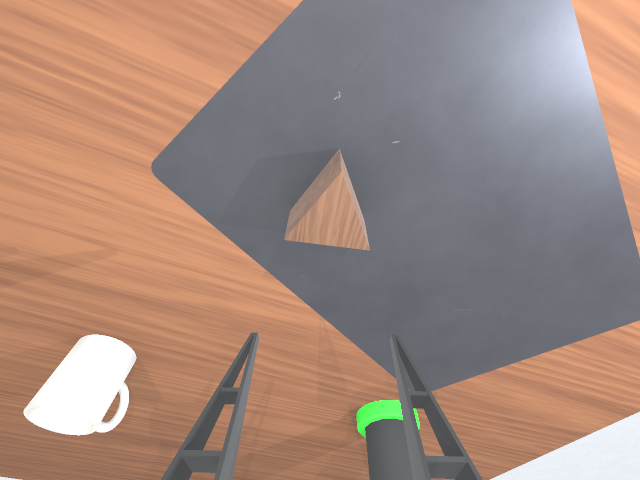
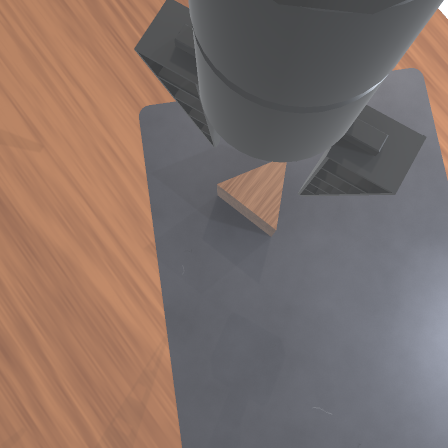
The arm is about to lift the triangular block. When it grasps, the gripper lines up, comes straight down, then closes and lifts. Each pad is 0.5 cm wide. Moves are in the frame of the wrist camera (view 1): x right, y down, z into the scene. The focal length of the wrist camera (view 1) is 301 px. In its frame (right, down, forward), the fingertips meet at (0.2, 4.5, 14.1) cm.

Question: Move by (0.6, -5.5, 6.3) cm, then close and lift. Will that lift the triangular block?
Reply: No.

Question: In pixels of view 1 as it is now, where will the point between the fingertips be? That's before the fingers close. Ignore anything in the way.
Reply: (331, 226)
